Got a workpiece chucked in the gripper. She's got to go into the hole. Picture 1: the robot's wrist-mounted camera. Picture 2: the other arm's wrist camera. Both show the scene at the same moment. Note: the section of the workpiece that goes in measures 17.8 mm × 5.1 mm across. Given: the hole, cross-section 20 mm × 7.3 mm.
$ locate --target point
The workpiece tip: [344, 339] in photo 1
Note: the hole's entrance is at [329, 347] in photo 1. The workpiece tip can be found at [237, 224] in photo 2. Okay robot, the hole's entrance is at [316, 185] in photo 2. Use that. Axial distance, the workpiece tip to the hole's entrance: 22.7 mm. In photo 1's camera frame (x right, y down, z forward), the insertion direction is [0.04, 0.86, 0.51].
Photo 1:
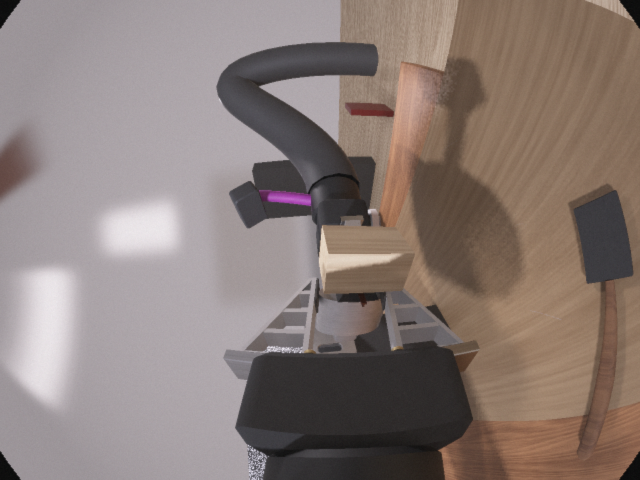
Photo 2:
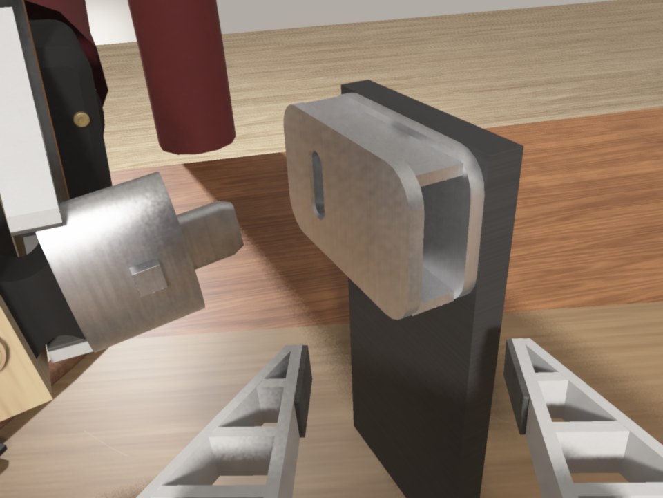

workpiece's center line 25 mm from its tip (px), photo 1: [349, 318]
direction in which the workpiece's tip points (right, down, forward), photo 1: [-0.07, 0.86, 0.51]
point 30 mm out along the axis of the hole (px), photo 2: [217, 210]
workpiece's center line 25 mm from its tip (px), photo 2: [155, 254]
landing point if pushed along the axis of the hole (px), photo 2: [306, 205]
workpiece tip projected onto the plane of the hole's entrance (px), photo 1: [343, 354]

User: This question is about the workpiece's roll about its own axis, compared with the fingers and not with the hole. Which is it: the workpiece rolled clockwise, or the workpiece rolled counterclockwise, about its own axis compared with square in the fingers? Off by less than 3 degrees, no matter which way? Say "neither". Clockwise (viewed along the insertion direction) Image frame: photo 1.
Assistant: counterclockwise

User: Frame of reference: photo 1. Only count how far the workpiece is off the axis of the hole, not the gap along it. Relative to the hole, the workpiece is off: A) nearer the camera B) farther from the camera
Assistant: A

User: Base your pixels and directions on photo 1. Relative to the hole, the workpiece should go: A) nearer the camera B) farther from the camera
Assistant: B

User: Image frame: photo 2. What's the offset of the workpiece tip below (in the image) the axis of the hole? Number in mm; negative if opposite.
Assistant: +5

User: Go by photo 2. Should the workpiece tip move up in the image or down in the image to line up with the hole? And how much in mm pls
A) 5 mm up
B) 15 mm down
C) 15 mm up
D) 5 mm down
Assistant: A

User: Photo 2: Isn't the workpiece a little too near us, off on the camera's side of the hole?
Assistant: No
